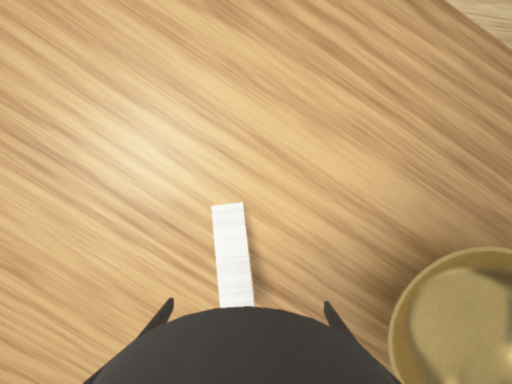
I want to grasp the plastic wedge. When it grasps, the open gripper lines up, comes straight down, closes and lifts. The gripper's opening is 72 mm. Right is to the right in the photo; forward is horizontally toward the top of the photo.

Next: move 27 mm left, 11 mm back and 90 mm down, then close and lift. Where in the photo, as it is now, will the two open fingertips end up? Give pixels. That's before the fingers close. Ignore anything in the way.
(170, 262) and (261, 264)

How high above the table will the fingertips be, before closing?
4 mm

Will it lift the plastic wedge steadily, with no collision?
Yes

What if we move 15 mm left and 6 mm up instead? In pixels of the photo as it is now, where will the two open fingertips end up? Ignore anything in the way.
(137, 309) and (294, 313)

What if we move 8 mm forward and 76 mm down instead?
(201, 243) and (299, 245)

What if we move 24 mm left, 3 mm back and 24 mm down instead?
(143, 288) and (271, 291)

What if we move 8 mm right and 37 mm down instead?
(204, 273) and (322, 276)

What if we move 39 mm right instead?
(255, 302) and (404, 306)

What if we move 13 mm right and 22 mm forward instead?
(199, 259) and (351, 263)

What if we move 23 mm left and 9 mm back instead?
(126, 322) and (276, 325)
